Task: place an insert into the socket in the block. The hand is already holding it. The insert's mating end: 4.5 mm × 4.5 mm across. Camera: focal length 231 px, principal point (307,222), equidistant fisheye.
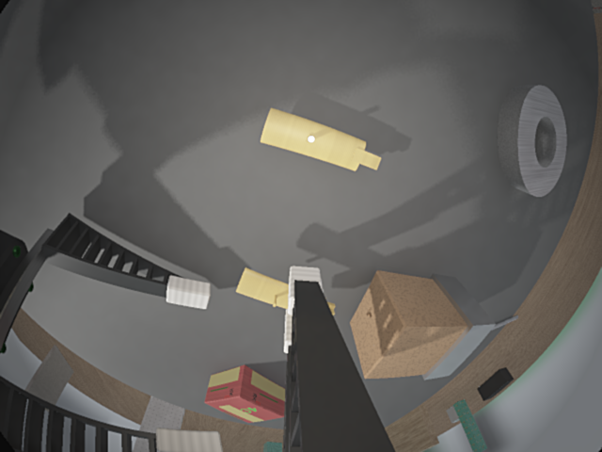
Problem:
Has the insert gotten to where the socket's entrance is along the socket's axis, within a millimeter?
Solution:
No
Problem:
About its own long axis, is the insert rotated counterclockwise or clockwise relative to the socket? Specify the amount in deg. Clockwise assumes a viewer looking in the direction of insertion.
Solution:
Can't tell exactly from this view: somewhere between 26.0 deg clockwise and 18.0 deg counterclockwise. A closer look or another angle would help.
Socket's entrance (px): (369,313)
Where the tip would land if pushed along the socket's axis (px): (370,315)
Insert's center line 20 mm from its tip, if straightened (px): (286,303)
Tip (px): (333,311)
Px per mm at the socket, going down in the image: 2.2
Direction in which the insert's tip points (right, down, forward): [0.89, 0.39, 0.23]
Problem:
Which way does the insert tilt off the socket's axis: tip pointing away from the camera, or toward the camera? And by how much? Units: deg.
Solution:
7.9 deg away
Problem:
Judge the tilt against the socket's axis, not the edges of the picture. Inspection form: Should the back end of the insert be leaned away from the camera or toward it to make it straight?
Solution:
The back end should be leaned 7.9° away from the camera.
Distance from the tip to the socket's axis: 1.1 mm
